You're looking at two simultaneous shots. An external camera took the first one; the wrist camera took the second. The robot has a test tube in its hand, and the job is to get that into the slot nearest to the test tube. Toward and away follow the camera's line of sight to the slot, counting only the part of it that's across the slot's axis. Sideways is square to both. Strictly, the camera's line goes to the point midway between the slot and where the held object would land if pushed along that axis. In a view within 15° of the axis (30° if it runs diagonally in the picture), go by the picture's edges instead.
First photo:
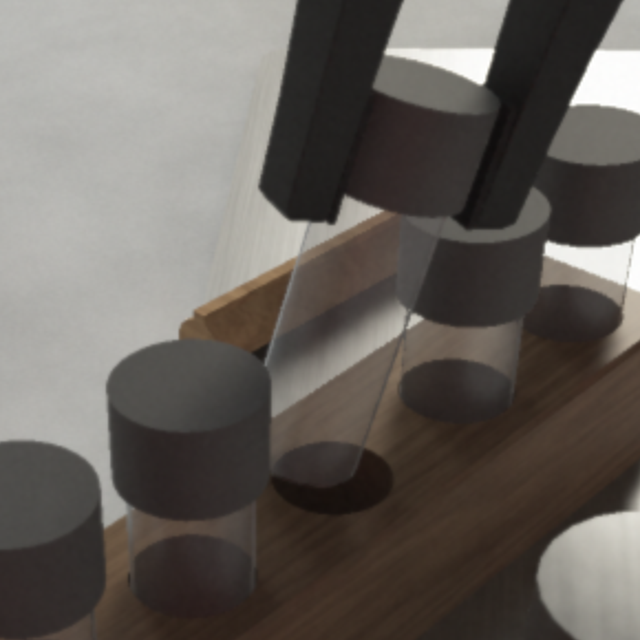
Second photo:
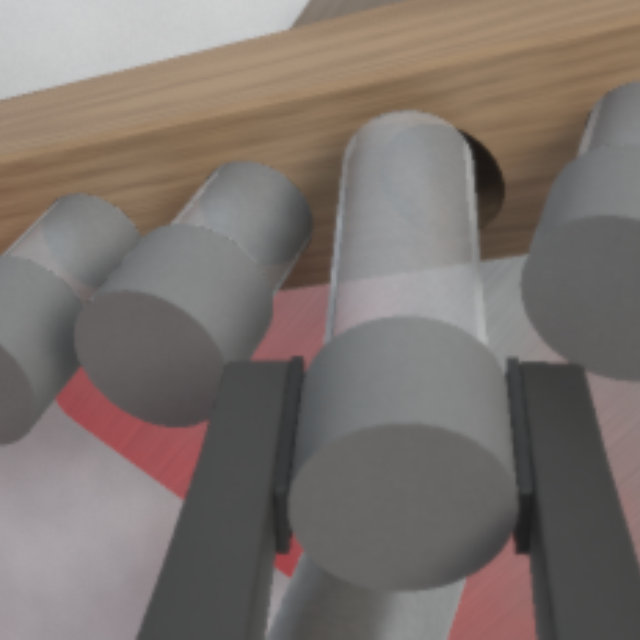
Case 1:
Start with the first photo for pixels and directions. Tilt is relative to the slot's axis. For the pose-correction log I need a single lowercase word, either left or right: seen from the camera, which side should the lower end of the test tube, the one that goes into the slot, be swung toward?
right
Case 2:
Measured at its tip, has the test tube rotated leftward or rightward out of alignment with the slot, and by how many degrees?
Leftward, 14°
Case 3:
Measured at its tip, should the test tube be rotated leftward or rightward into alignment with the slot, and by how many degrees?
Rightward, 14°
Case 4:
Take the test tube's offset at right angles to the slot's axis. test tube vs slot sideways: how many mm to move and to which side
5.3 mm, right
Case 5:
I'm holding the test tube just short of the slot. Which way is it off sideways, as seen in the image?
Left.
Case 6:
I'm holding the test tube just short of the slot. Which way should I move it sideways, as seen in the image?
Right.
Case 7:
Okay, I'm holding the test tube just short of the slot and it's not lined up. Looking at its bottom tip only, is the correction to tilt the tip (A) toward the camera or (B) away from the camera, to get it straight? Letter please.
B
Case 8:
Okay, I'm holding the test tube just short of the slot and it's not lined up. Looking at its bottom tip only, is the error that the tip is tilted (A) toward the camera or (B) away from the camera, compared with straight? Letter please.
A
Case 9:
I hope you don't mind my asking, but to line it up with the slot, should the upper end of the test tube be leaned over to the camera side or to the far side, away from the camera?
Camera side
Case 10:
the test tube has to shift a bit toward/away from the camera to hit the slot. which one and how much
toward, 1.2 mm
